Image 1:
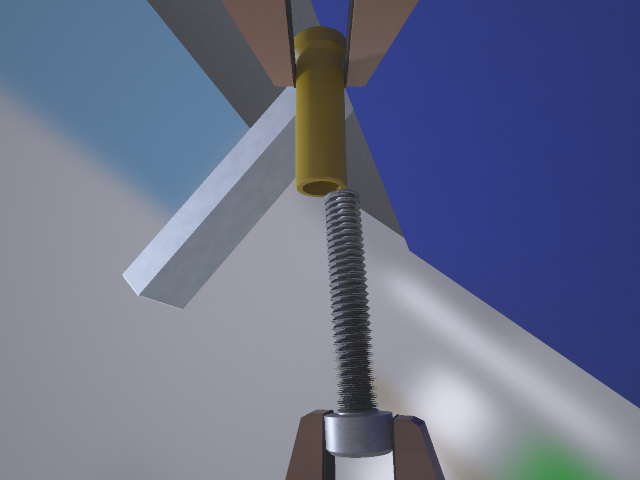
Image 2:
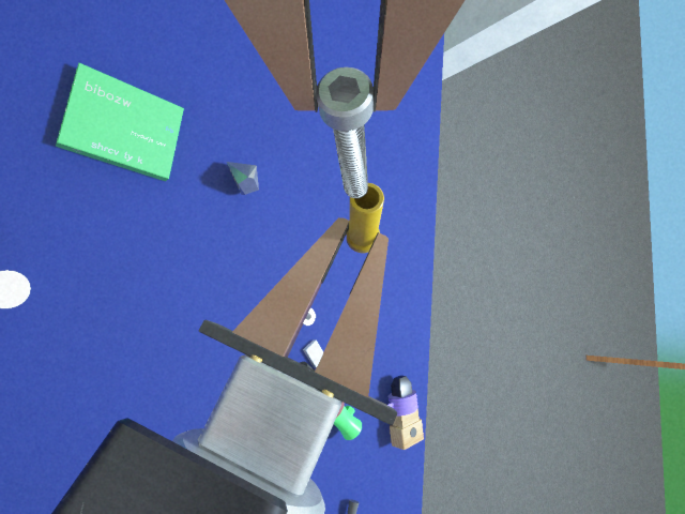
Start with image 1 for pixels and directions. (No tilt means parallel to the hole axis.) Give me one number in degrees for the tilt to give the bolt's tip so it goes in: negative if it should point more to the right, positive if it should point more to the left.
-2.5°
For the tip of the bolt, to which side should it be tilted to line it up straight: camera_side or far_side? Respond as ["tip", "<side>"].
["tip", "camera_side"]
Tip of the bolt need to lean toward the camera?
Yes
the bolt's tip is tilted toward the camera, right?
no
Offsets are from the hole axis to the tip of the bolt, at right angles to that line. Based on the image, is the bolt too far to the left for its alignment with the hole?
No
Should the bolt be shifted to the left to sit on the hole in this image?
Yes
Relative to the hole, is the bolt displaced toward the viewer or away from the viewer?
Away from the viewer
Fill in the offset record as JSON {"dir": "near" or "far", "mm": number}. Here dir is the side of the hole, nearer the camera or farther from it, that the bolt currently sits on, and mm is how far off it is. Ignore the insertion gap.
{"dir": "far", "mm": 2}
